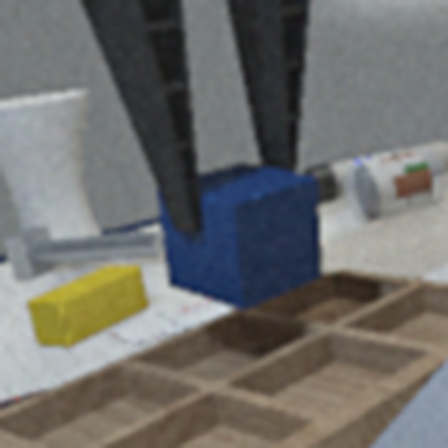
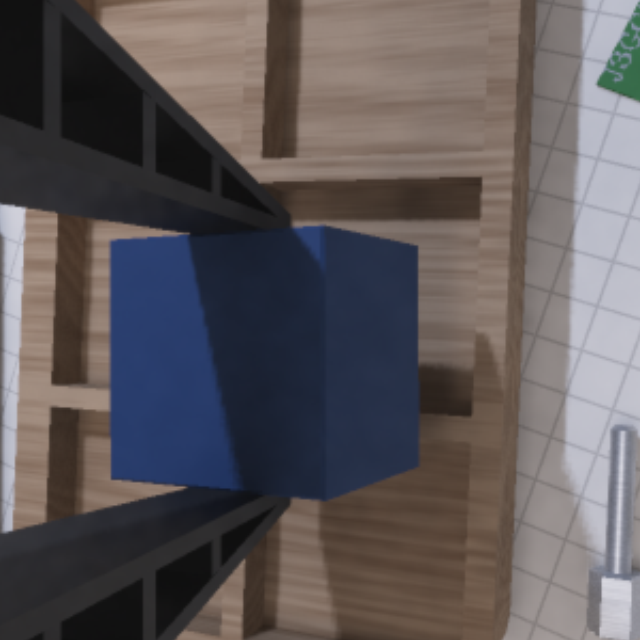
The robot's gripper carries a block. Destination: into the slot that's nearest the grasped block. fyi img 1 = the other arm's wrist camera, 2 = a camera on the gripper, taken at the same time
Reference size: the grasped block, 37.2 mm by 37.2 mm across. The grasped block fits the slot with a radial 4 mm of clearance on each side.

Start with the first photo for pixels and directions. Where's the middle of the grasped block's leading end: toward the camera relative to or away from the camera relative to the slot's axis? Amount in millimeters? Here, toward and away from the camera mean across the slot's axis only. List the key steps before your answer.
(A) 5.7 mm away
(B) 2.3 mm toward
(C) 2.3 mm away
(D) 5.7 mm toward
The first photo: leading end at (246, 282), slot at (227, 344)
The second photo: leading end at (320, 355), slot at (361, 294)
Let g be the gap along the axis, d the offset away from the first photo's camera, and s the offset to the right in the first photo
s ≈ 10.5 mm
In the first photo it looks 19.5 mm out along the axis: 0.94 g + 0.34 d - 0.01 s = 19.5
In the second photo it looks 5.2 mm out along the axis: 0.29 g - 0.85 d + 0.44 s = 5.2
Solving: g = 18.8 mm, d = 5.7 mm
Final answer: A
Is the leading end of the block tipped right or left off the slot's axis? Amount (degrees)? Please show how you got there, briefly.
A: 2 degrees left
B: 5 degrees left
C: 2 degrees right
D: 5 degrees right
Leading end at (246, 282)
30 mm back along its center line: (239, 198)
If it were straight, that would be at (230, 198)
The difference has a component of 8.3 px right
At about 3.05 px/mm, that's 8.3 / 3.05 = 2.7 mm
Its tail end leans asin(2.7 / 30) = 5° that way, so its leading end points left
Final answer: B
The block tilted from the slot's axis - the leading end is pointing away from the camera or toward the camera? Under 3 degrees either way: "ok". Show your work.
If it were straight, the block would be seen about 74° from end-on
It's seen about 69° from end-on
Its tail end leans 74 - 69 = 5° toward the camera, so its leading end points away from the camera
Final answer: Away
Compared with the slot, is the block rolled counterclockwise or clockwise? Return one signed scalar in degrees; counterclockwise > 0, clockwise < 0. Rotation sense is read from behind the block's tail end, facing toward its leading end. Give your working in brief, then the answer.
Across its leading end, its midline runs from (205, 299) to (284, 266)
Matched to the slot, that would run from (204, 298) to (286, 267)
So it's rolled about 2° counterclockwise
Final answer: 2
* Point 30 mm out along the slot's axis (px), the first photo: (210, 261)
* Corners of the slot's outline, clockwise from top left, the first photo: (132, 359), (237, 313), (320, 329), (215, 382)
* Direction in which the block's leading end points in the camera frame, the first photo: [0.01, 0.95, 0.32]
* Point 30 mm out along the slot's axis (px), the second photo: (309, 285)
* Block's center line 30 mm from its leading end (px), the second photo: (231, 360)
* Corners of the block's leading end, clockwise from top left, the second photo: (234, 258), (416, 248), (417, 463), (235, 449)
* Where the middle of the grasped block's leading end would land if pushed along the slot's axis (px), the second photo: (351, 353)
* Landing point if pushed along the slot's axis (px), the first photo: (256, 332)
